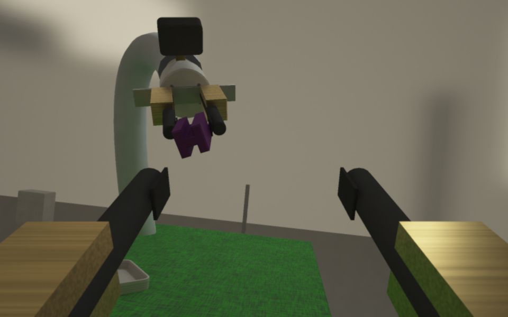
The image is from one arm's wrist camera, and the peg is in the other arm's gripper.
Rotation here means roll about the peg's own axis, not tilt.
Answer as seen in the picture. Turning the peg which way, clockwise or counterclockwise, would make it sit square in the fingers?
clockwise
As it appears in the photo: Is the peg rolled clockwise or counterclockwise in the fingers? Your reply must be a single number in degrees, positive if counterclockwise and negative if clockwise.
15.4
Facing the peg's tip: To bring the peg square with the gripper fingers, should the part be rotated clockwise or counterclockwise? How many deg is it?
15.4° clockwise
